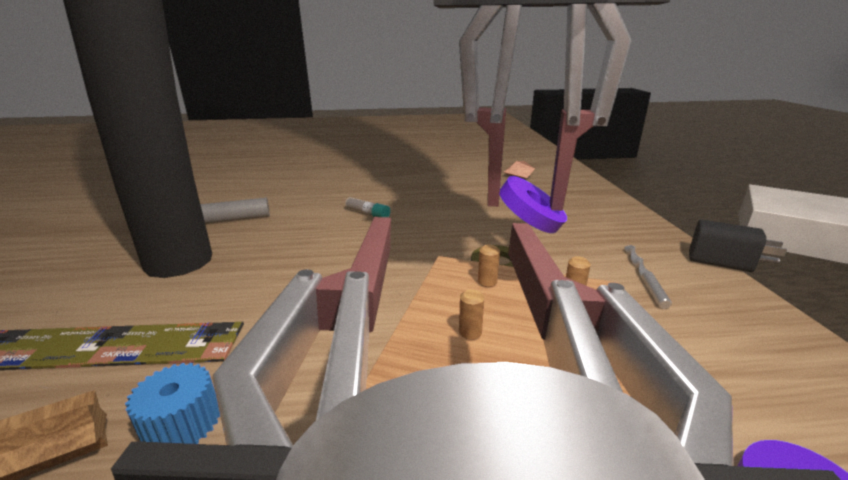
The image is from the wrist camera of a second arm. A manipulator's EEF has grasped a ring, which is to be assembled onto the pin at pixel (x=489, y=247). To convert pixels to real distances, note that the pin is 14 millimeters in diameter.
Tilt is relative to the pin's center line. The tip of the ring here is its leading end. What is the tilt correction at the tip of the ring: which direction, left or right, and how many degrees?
Right, 30.3°

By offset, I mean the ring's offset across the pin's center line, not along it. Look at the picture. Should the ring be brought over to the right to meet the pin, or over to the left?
left
